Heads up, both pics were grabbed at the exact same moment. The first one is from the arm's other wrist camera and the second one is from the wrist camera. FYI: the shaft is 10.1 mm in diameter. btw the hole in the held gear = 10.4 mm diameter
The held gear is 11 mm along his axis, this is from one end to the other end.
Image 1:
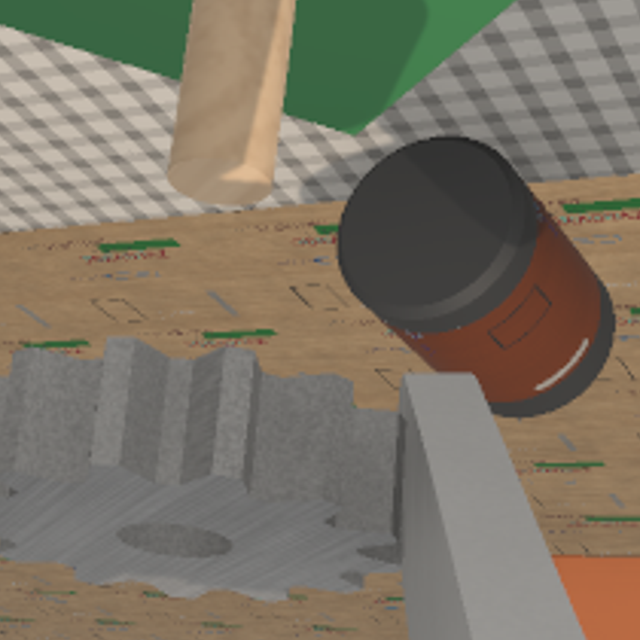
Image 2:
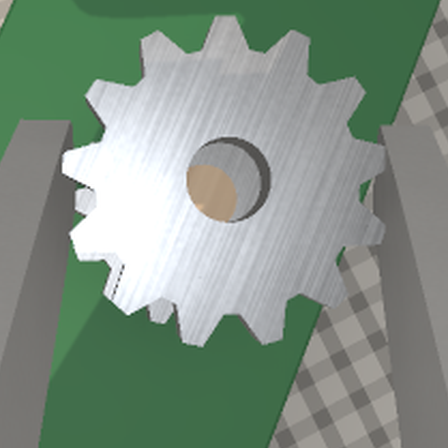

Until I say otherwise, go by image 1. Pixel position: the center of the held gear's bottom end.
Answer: [187, 424]
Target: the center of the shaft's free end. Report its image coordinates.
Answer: [219, 182]
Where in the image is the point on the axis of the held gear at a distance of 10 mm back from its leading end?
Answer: [175, 531]
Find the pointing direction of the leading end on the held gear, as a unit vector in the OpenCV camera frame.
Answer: [0.11, -0.91, 0.39]
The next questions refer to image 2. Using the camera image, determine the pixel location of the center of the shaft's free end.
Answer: [203, 198]
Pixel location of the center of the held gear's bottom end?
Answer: [220, 182]
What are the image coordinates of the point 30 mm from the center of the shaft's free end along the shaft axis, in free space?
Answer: [227, 184]
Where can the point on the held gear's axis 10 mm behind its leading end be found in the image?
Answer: [228, 179]
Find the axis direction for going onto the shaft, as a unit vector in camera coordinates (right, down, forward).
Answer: [-0.12, 0.15, 0.98]
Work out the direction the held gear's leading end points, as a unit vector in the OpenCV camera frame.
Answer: [-0.10, 0.12, 0.99]
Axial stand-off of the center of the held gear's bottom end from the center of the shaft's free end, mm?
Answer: 24.1 mm
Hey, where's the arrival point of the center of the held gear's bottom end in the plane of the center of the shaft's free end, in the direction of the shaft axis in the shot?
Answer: [202, 193]
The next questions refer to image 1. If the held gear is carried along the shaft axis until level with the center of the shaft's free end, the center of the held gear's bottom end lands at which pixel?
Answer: [220, 185]
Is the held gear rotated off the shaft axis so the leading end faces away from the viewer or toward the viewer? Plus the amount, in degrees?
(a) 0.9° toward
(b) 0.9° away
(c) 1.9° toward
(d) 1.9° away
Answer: d
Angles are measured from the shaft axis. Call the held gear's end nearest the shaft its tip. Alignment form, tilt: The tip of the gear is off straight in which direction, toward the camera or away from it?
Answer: The tip is off straight by 1.9° away from the camera.
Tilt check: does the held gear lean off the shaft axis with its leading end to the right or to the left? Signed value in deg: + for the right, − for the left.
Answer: -1.4
